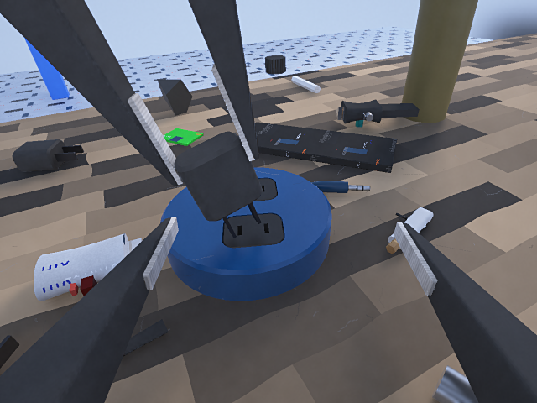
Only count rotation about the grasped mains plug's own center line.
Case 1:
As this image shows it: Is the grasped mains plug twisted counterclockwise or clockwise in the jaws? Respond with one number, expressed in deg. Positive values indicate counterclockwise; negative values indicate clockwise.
21.0
